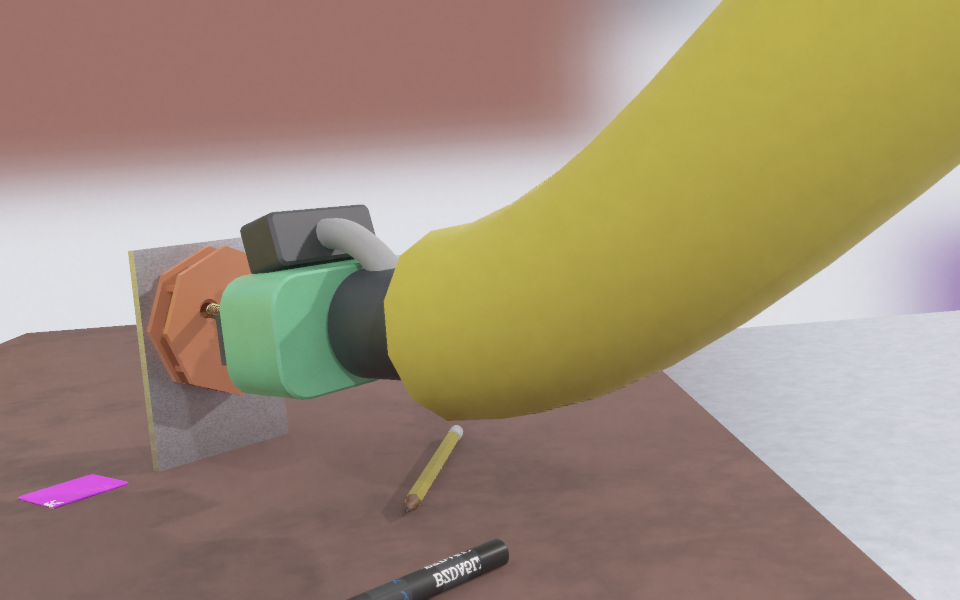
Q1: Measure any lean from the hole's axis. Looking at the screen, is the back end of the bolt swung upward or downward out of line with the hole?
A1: downward
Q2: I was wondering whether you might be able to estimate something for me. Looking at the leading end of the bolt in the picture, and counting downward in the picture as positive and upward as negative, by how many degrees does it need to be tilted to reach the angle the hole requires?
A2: +8°
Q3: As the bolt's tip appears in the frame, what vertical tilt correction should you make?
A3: Tip tilted down
